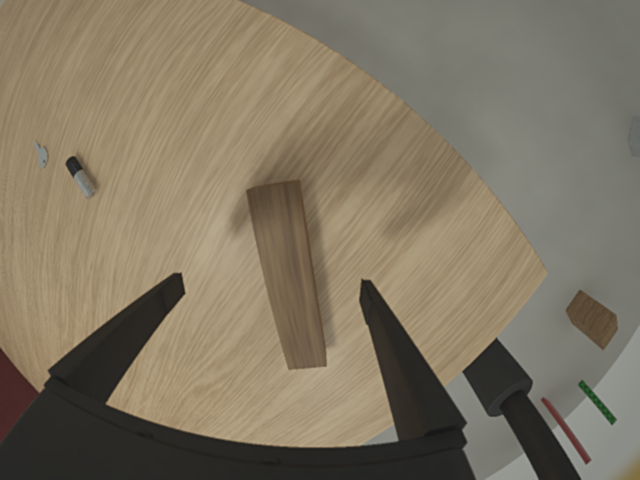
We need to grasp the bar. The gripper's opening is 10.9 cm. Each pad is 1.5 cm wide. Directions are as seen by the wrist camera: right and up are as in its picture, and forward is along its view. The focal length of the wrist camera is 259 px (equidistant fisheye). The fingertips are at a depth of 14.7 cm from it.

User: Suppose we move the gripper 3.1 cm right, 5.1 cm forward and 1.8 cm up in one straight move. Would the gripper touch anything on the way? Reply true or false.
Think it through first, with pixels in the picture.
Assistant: Path of the gripper's tip: (266, 288) to (320, 252)
Height above the table: 6.1 cm to 0.8 cm
Nothing is in the way.
Answer: false
